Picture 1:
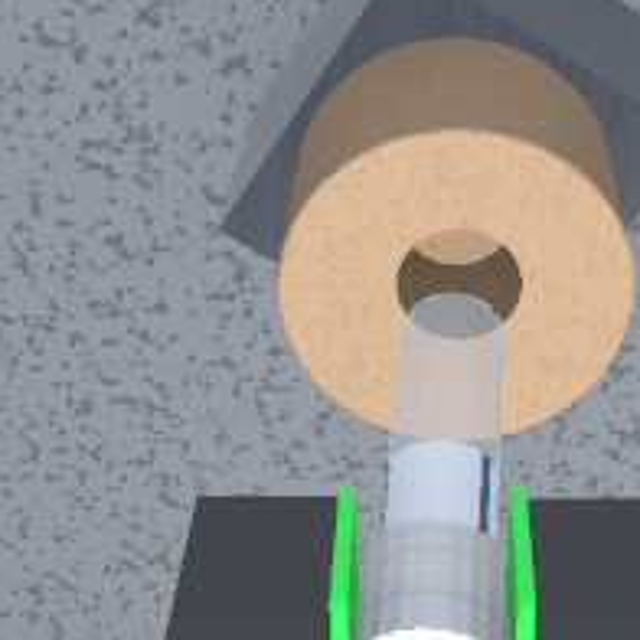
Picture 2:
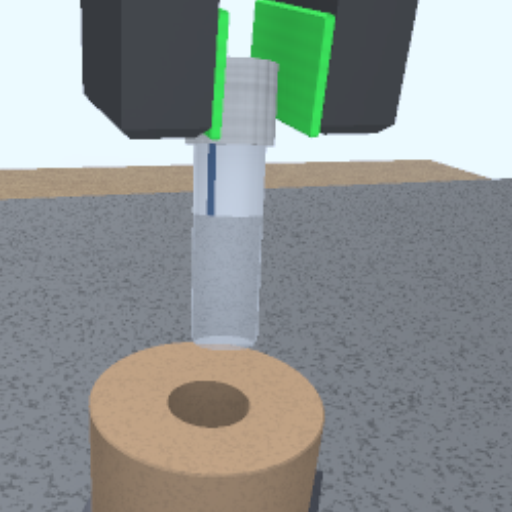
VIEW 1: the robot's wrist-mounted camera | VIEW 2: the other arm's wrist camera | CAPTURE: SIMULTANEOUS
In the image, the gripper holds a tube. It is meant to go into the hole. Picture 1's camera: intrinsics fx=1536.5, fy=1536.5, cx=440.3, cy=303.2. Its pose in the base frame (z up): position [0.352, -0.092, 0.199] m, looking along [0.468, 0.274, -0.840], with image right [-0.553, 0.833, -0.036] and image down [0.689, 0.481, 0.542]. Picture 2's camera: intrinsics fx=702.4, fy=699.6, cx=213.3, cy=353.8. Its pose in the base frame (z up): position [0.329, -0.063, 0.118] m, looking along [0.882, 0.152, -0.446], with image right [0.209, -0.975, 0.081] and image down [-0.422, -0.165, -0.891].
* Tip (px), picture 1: (453, 325)
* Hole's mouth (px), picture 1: (459, 285)
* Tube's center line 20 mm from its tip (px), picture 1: (442, 484)
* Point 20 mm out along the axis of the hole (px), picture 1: (461, 386)
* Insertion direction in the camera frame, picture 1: [0.00, -0.49, 0.87]
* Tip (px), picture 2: (223, 342)
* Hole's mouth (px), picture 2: (208, 402)
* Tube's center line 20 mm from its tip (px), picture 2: (228, 207)
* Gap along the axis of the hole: 12 mm
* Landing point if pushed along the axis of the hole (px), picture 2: (218, 410)
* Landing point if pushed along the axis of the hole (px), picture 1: (452, 266)

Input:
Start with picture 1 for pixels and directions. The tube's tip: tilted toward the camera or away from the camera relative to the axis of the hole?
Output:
Toward

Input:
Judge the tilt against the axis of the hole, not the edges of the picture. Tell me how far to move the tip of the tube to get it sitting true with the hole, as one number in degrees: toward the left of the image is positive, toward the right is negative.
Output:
4°

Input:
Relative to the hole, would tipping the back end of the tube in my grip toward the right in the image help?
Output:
Yes

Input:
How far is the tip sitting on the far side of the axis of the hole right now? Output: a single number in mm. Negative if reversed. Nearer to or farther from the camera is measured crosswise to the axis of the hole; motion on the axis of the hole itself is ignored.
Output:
-2

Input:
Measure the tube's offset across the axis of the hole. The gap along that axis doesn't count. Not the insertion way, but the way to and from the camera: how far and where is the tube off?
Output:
2 mm too close to the camera
